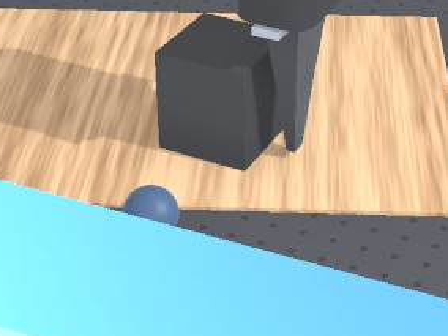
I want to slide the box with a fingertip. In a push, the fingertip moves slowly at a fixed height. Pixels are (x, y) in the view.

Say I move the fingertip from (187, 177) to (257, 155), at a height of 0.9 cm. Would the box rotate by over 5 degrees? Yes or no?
Yes
